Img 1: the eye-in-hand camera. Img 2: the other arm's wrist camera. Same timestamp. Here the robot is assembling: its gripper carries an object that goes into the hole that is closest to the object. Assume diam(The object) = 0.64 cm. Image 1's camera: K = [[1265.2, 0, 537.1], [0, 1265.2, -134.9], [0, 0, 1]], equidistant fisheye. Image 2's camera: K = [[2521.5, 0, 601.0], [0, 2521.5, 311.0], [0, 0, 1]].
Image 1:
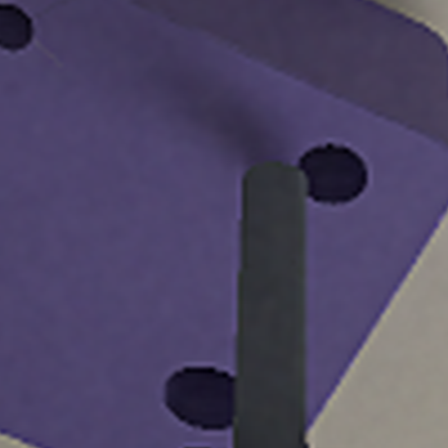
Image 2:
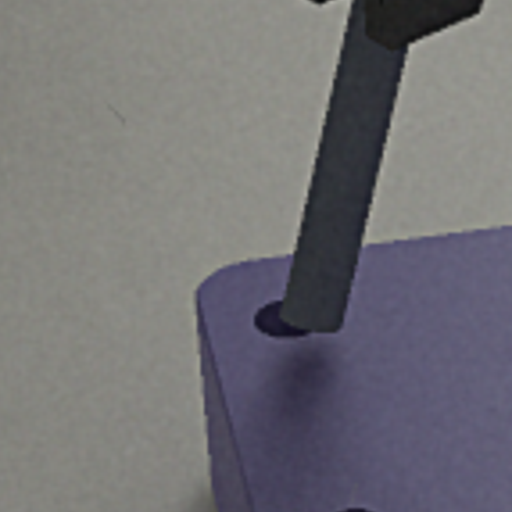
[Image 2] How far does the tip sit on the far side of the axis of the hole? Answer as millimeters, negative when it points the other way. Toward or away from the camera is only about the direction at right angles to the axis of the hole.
-5.1
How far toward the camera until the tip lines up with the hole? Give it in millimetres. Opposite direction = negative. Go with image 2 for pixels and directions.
-5.1
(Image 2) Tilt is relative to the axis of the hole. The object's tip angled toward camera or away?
toward
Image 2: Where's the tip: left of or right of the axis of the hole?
right
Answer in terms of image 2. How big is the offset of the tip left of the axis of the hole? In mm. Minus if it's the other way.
-2.2
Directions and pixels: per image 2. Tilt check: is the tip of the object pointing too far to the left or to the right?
left
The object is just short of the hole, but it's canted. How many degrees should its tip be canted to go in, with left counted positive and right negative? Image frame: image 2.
-16°
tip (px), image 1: [274, 180]
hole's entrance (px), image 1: [331, 175]
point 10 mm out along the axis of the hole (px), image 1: [325, 231]
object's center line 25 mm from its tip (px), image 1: [270, 407]
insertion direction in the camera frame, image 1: [-0.08, -0.32, 0.94]
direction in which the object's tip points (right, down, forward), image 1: [-0.11, -0.64, 0.76]
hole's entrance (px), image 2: [289, 318]
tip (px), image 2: [311, 321]
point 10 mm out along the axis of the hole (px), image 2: [283, 236]
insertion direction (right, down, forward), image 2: [-0.01, 0.83, 0.55]
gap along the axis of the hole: 2.9 mm
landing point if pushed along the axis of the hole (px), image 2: [312, 344]
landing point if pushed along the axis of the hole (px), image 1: [277, 165]
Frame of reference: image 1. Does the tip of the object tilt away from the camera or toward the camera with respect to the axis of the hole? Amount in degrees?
toward, 20 deg
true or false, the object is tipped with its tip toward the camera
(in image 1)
true
